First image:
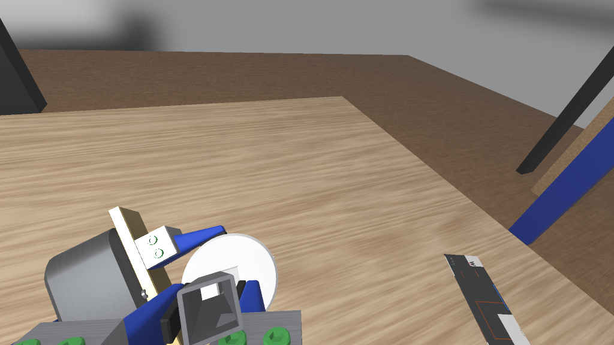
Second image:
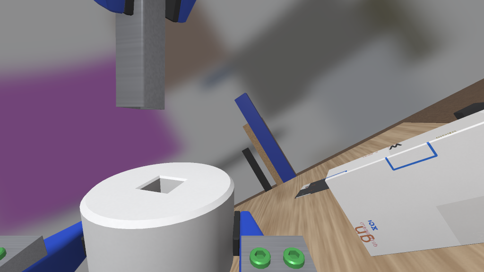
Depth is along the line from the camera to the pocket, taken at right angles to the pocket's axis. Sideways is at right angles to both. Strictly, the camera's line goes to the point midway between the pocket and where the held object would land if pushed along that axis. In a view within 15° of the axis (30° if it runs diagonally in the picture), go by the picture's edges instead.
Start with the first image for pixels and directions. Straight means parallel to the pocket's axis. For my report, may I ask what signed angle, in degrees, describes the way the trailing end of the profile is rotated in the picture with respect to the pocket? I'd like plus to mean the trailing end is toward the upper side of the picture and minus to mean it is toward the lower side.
+3.2°
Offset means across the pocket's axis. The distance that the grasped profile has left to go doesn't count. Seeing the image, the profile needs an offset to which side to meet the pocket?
The right
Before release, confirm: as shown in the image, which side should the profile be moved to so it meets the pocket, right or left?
Right
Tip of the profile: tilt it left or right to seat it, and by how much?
Right by 6.6°
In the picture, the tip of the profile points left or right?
left
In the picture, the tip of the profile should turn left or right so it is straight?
right
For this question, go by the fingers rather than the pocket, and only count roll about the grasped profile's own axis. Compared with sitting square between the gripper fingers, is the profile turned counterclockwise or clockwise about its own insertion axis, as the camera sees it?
Counterclockwise
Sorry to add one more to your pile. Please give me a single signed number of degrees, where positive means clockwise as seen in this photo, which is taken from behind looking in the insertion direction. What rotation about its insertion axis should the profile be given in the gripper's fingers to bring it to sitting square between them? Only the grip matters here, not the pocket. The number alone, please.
14.6
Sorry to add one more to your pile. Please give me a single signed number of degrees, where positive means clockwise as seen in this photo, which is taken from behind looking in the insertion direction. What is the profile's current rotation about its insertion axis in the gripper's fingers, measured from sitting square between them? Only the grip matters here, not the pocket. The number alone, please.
-14.6
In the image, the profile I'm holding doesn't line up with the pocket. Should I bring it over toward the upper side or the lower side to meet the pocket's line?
lower
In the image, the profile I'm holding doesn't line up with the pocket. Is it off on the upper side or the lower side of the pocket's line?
upper
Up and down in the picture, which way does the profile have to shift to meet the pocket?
Down
